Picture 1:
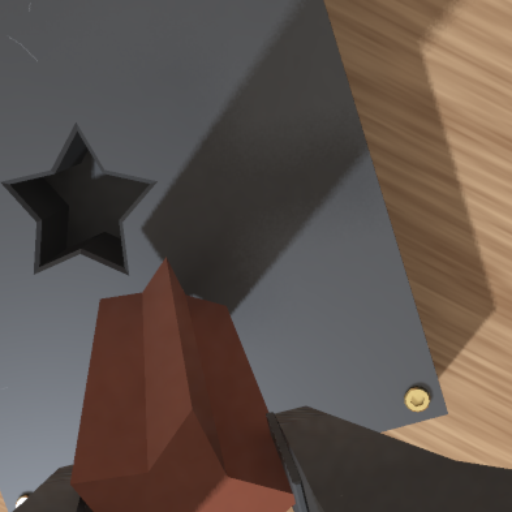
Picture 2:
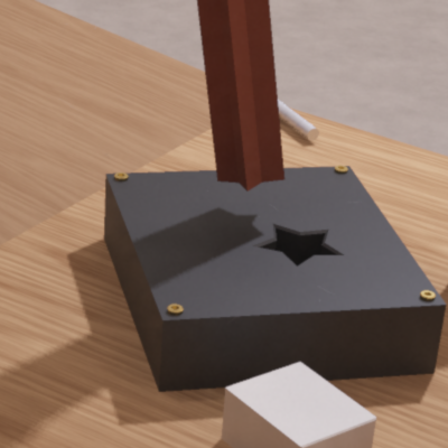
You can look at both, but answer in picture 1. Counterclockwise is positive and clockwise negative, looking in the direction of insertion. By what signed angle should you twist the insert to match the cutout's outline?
+4°
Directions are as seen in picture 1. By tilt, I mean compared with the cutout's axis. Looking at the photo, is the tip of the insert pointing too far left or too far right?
It's pointing too far left.
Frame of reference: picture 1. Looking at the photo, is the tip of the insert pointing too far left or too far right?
It's pointing too far left.
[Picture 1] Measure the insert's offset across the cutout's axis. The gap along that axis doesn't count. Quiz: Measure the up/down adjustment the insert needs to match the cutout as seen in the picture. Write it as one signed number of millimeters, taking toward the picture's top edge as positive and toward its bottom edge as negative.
+22.0 mm
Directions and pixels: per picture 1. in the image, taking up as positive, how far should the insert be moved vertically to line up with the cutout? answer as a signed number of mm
+22.0 mm
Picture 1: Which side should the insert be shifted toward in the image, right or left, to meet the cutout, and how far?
Left, 21.5 mm
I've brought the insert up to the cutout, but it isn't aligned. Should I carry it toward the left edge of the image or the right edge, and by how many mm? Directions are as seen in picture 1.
The left edge, 21.5 mm
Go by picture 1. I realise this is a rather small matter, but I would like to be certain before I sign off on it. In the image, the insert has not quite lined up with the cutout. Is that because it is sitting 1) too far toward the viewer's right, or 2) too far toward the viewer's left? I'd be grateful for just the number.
1
